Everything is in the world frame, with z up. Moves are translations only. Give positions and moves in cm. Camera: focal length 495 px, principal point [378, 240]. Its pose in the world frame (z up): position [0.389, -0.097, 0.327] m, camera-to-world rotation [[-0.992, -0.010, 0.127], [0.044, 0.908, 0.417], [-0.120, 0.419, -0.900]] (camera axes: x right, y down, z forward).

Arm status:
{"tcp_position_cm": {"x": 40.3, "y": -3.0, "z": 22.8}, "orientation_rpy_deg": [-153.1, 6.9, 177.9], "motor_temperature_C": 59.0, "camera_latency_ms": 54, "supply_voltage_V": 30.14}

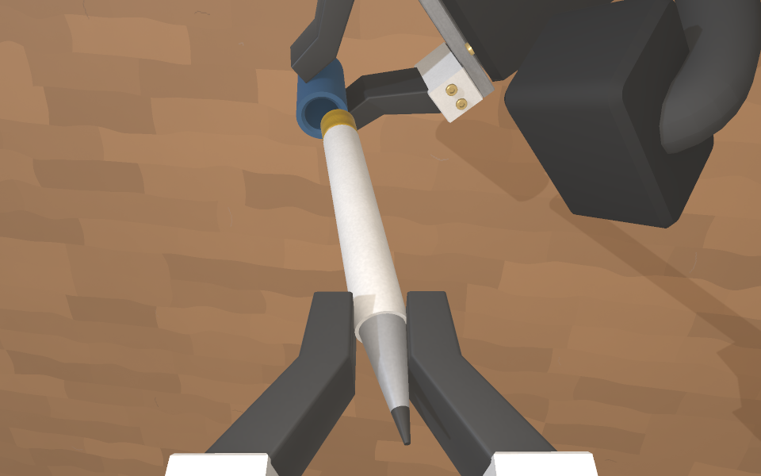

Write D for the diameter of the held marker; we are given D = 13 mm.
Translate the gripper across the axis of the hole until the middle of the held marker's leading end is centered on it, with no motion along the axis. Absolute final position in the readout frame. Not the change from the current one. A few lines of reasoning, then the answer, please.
Now at {"x": 40.3, "y": -3.0, "z": 22.8}
Move by {"x": 0.6, "y": 0.1, "z": 0.1}
x: 40.3 + 0.6 = 40.9
y: -3.0 + 0.1 = -2.9
z: 22.8 + 0.1 = 22.9
So: {"x": 40.9, "y": -2.9, "z": 22.9}

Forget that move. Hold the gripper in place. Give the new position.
{"x": 40.3, "y": -3.0, "z": 22.8}
